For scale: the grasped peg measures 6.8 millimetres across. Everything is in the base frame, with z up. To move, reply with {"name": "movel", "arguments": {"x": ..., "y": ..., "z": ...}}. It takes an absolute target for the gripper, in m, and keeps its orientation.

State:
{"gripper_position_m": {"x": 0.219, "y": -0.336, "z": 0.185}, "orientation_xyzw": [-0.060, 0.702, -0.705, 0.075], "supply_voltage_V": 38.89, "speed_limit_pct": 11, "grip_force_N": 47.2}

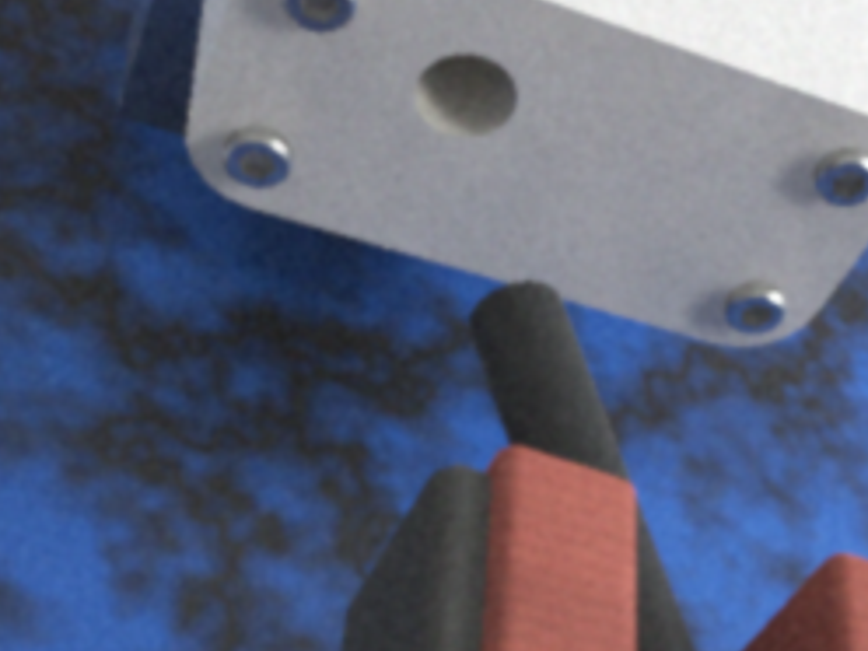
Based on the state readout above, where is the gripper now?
{"x": 0.219, "y": -0.336, "z": 0.185}
